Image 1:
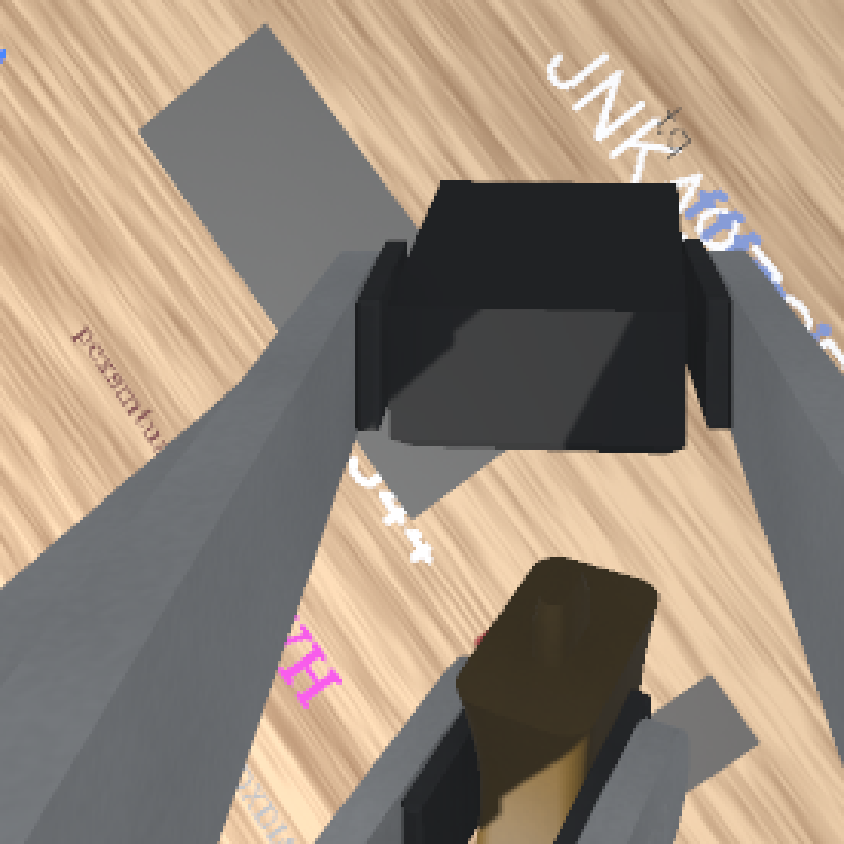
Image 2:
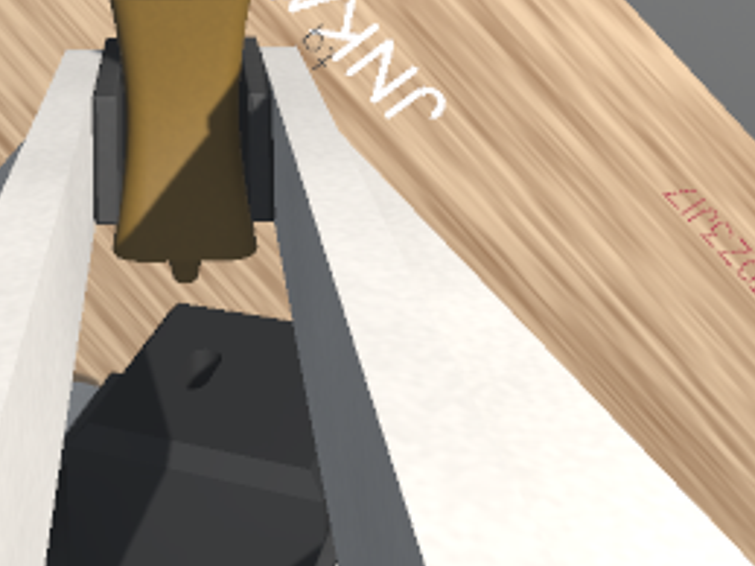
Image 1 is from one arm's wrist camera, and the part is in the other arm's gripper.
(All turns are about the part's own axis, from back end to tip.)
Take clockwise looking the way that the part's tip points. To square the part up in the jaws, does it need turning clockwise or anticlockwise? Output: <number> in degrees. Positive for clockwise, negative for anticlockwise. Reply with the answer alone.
0.0
